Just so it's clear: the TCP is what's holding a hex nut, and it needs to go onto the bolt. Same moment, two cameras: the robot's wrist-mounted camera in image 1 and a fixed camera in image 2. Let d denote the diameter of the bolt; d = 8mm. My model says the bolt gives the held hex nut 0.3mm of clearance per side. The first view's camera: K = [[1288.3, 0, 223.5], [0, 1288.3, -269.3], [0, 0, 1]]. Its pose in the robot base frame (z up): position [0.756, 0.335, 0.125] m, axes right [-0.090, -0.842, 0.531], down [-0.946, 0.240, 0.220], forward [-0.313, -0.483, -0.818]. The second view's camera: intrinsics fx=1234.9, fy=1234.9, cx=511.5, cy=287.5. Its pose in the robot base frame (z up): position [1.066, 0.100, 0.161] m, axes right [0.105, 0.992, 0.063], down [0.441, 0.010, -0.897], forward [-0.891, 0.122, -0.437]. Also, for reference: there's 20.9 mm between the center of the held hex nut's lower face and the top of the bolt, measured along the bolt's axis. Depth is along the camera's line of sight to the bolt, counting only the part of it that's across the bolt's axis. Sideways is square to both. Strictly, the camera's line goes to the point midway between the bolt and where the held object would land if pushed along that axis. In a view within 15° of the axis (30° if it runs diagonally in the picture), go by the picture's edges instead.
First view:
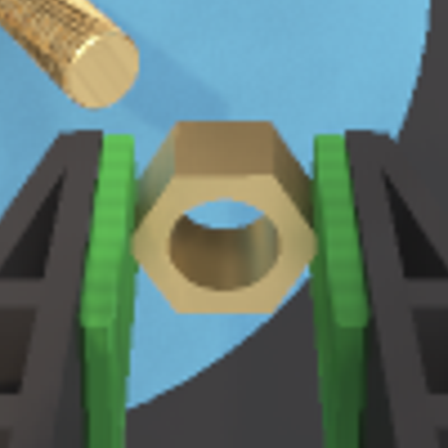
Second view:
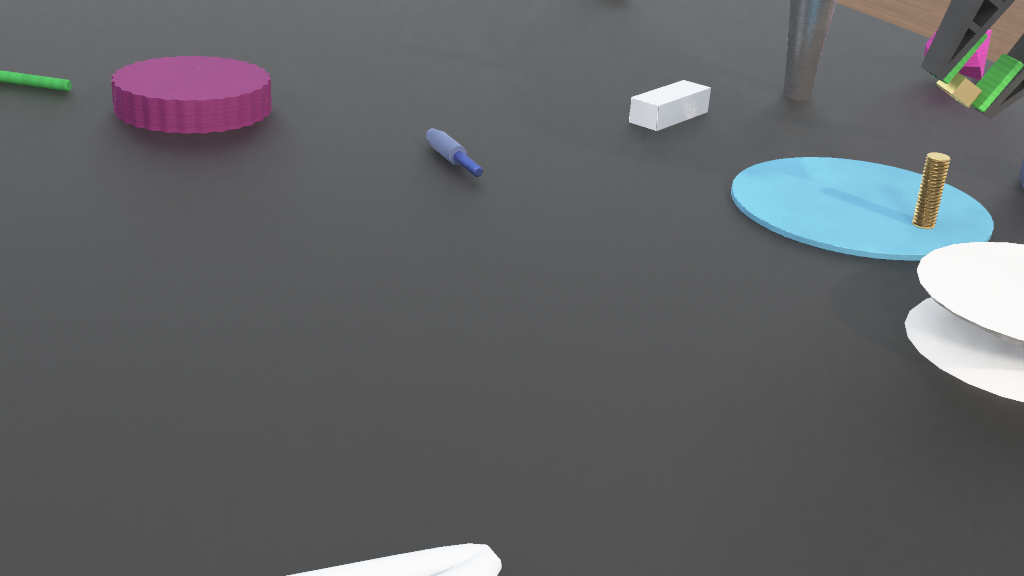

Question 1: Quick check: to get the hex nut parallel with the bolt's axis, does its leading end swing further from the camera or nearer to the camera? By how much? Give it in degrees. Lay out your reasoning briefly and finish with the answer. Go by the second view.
If it were straight, the hex nut would be seen about 75° from end-on
It's seen about 92° from end-on
Its rear end leans 92 - 75 = 17° further from the camera, so its leading end points nearer to the camera
Answer: Further, 17°

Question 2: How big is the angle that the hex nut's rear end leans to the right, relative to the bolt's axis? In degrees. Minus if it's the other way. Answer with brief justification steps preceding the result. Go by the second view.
Leading end at [952, 96]
10 mm back along its center line: [972, 71]
If it were straight, that would be at [958, 66]
The difference has a component of 15.0 px to the right
At about 3.21 px/mm, that's 15.0 / 3.21 = 4.7 mm
Its rear end leans asin(4.7 / 10) = 28° that way, so its leading end points to the left
Answer: 28

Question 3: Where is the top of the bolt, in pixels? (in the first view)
[105, 72]

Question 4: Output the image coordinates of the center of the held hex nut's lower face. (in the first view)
[224, 185]

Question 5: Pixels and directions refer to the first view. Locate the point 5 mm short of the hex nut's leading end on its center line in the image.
[224, 229]

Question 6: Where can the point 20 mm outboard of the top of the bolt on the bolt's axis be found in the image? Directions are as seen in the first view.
[217, 179]

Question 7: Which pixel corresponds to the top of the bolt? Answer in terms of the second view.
[938, 156]

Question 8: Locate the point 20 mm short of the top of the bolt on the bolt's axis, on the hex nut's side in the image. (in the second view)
[951, 99]

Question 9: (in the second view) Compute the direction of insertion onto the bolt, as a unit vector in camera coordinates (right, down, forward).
[-0.06, 0.90, 0.44]

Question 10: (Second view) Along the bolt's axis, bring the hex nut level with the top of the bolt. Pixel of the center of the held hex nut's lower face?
[938, 156]

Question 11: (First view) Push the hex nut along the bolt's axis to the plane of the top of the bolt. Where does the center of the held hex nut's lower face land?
[105, 72]
